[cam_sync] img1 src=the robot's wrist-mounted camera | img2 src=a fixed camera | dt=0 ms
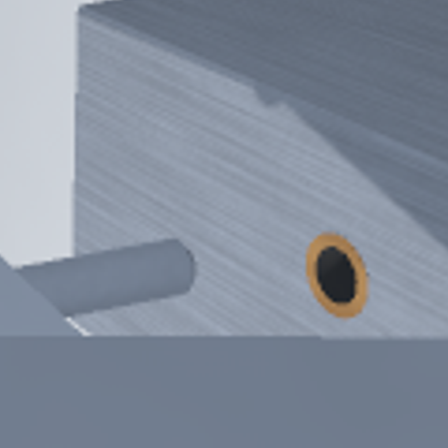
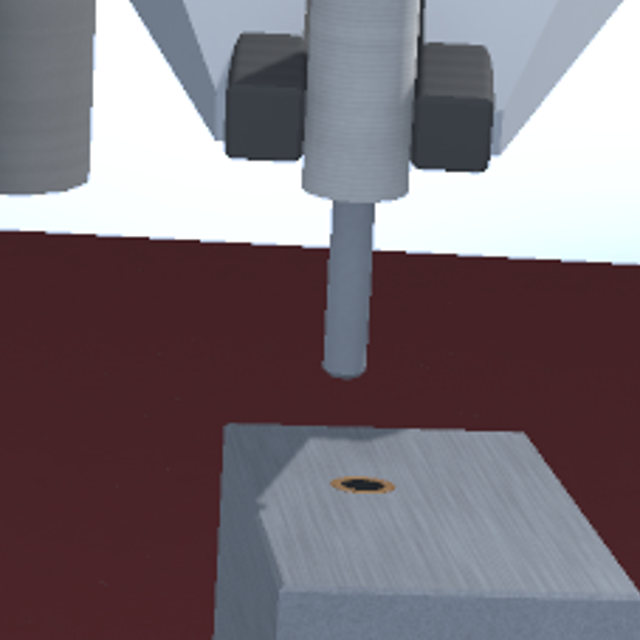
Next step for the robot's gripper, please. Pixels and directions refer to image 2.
Tilt the grasped connector's rear end 5.4 deg away from the camera, pivoting on its tip. Shift the grasped connector 2.4 mm right and 2.5 mm away from the camera. Then push it straight in.
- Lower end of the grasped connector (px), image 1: (185, 264)
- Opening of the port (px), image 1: (336, 275)
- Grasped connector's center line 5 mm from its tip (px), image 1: (119, 277)
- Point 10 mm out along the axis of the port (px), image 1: (217, 307)
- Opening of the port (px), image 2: (363, 485)
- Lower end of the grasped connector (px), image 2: (344, 374)
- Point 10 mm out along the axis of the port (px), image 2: (369, 383)
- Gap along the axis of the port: 11.3 mm
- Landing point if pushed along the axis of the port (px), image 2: (337, 490)
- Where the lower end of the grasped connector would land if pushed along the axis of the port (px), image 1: (319, 229)
